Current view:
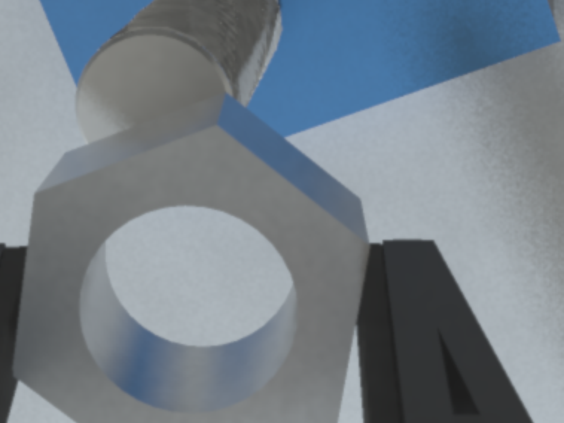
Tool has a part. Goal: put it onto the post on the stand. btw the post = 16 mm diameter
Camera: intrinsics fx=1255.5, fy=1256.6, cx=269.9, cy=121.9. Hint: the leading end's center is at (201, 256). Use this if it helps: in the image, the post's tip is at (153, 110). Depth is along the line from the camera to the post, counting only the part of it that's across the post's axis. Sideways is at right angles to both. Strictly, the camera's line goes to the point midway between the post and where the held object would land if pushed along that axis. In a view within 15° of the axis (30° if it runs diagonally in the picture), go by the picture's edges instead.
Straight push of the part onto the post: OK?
No. Tilt the part's tail end 3° to the left and 5° away from the viewer, pivoting on its leading end. Shift the part 10 mm to the left and 6 mm toward the viewer. Then slide it straight on.
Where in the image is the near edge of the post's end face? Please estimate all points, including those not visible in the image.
(189, 45)
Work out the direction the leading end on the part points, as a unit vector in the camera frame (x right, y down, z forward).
[0.02, -0.21, 0.98]
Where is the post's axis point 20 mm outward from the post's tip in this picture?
(105, 172)
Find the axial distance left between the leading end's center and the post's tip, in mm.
12
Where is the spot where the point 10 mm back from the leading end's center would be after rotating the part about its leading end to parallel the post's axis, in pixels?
(182, 300)
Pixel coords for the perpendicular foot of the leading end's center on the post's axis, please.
(127, 143)
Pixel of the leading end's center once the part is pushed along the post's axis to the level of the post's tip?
(219, 213)
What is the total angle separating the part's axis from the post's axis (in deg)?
5
